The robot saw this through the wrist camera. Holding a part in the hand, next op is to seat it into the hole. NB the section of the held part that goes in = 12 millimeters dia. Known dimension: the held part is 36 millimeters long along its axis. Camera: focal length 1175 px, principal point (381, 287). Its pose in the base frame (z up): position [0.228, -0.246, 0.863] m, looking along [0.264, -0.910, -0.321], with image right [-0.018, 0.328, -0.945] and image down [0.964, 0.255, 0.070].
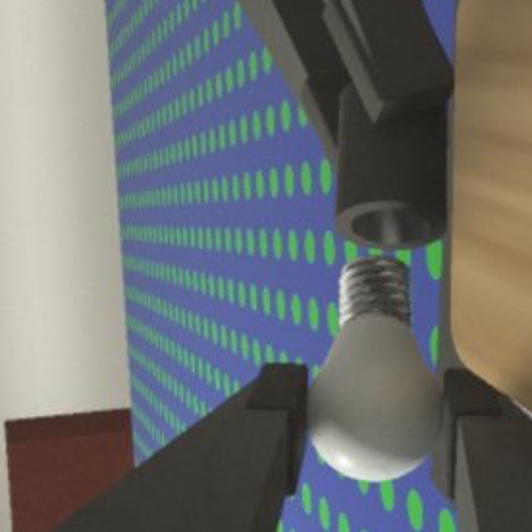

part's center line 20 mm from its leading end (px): (375, 379)
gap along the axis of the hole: 4.9 mm

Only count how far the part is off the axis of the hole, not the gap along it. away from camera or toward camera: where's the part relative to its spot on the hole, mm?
away from camera, 7.0 mm

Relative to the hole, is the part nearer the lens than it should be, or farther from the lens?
Farther

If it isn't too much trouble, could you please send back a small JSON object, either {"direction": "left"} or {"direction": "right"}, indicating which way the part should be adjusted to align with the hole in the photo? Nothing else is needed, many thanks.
{"direction": "right"}

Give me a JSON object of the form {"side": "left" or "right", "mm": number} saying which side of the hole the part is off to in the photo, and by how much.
{"side": "left", "mm": 2.0}

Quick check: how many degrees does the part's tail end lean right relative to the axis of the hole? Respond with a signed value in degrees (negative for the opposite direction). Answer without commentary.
+1.2

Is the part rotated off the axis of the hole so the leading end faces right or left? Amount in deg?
left, 1.2°
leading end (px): (376, 272)
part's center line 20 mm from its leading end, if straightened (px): (372, 387)
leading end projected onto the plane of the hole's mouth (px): (377, 244)

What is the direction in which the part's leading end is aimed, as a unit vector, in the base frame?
[-0.68, -0.70, -0.24]
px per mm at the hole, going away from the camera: 2.7
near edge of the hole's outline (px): (391, 209)

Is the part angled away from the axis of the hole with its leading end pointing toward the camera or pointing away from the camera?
away

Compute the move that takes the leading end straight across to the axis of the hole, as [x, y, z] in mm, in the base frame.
[-4.3, 5.9, -0.1]
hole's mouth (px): (390, 227)
